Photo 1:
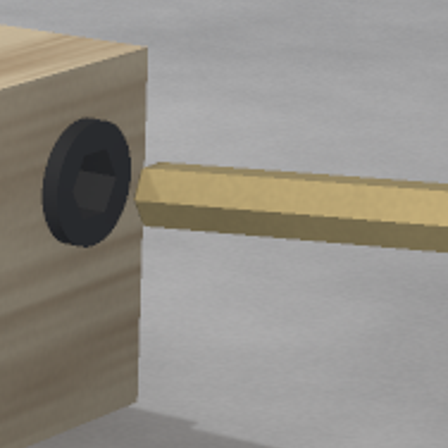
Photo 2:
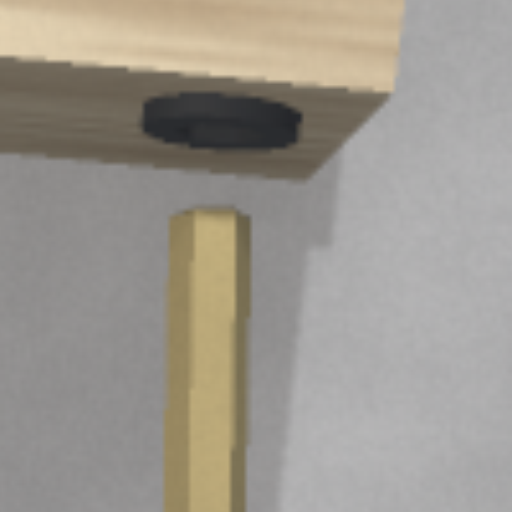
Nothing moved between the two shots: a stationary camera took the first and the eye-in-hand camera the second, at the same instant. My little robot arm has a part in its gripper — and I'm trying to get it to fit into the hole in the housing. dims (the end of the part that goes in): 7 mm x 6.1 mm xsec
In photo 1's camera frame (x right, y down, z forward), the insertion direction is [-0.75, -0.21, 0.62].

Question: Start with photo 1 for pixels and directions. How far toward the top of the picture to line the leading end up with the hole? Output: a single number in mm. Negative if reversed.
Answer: 0.0
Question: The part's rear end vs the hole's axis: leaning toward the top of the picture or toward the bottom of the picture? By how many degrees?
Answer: up, 5.0 degrees
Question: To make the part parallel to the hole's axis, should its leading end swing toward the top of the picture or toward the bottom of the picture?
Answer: up
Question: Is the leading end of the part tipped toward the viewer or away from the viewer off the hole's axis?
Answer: toward
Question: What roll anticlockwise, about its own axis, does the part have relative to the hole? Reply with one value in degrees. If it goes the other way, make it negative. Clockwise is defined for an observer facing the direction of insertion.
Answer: -0.8
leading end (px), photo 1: (148, 193)
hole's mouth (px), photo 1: (94, 184)
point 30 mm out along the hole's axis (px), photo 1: (343, 229)
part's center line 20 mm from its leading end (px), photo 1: (324, 208)
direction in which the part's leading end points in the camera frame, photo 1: [-0.80, -0.13, 0.58]
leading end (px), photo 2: (210, 214)
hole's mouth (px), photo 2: (219, 134)
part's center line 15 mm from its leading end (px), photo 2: (206, 391)
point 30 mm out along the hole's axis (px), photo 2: (179, 487)
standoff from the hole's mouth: 6.8 mm
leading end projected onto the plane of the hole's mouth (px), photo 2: (219, 134)
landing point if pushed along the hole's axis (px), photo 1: (94, 183)
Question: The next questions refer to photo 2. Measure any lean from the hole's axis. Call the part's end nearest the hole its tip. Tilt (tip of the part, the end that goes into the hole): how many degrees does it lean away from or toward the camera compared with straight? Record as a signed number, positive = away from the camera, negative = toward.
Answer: 3.2°
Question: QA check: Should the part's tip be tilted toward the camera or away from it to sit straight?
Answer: The tip should be tilted 3.2° toward the camera.
